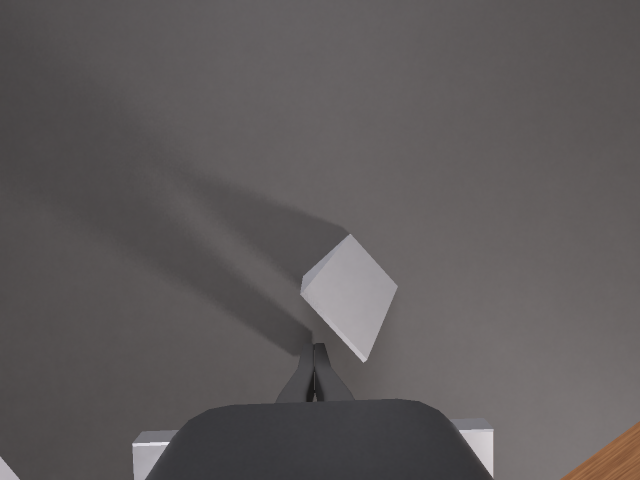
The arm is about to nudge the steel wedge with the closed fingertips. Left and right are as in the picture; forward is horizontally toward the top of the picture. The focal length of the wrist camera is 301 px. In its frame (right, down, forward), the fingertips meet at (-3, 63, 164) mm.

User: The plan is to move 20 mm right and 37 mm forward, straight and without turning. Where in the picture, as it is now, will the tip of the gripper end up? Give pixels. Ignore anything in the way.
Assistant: (350, 287)

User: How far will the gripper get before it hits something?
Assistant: About 13 mm
